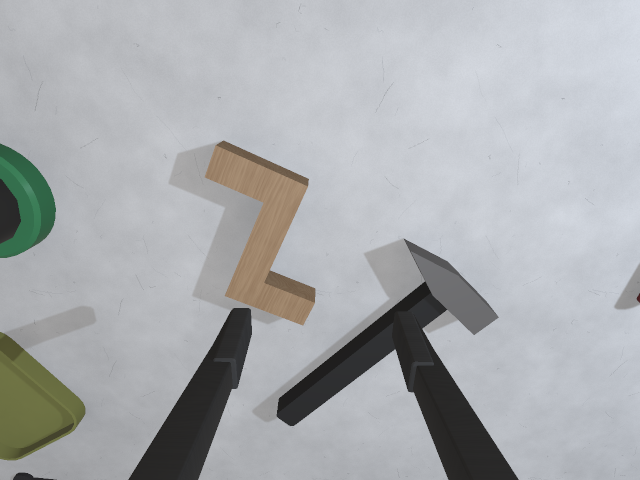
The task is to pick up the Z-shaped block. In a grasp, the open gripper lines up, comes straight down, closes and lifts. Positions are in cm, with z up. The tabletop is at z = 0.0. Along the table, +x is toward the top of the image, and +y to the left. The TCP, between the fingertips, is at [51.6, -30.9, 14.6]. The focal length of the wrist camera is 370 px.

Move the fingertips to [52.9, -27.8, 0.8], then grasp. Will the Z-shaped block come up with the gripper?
Yes.

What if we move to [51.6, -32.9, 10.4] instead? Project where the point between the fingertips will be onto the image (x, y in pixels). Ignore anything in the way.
[359, 277]

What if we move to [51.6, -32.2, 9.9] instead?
[345, 273]
